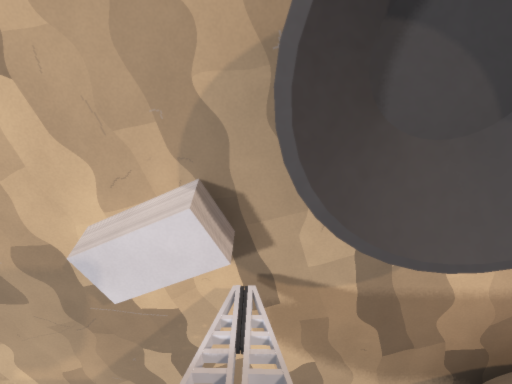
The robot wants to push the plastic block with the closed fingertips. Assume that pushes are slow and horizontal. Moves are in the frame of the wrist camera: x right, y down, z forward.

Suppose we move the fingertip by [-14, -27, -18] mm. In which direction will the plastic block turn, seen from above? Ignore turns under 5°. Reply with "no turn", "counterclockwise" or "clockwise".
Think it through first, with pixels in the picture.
The push goes from [244, 289] to [202, 222].
In the picture, it goes mostly up.
The center of mass is at [155, 244].
The push's line passes right of the center of mass.
Pushing up, right of the center of mass, turns it counterclockwise.
Answer: counterclockwise

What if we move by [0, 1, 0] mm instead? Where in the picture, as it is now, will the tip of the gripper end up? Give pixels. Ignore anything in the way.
[244, 290]

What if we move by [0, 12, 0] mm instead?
[244, 320]
